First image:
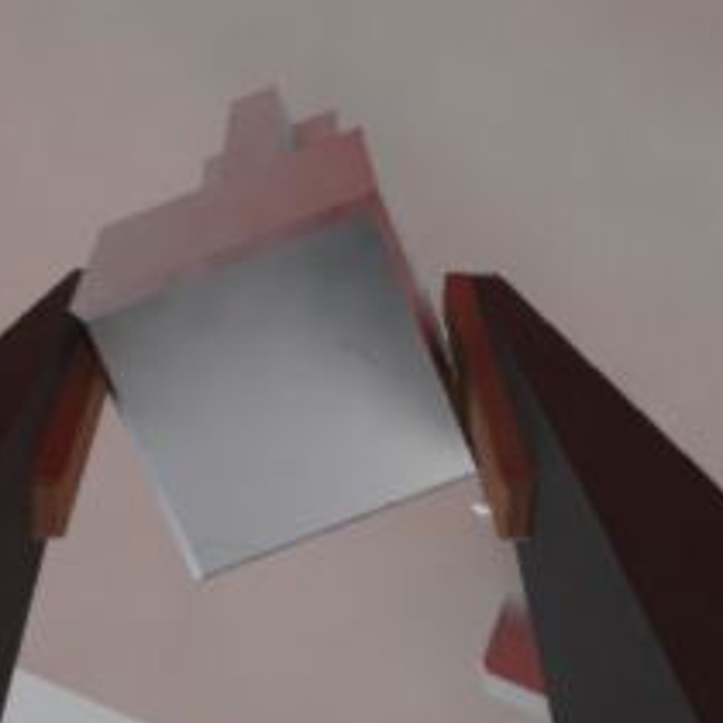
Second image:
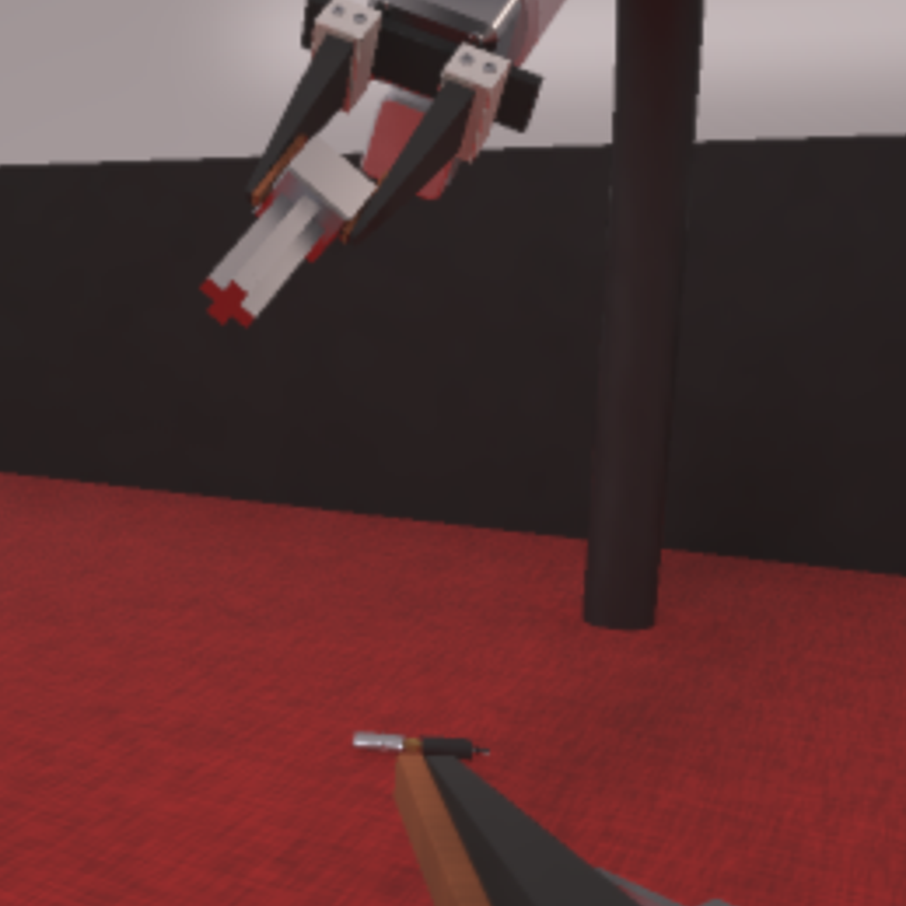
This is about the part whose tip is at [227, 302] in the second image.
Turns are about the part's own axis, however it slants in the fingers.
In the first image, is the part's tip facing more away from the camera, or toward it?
away
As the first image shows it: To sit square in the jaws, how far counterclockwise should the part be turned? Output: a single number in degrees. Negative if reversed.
-22.8
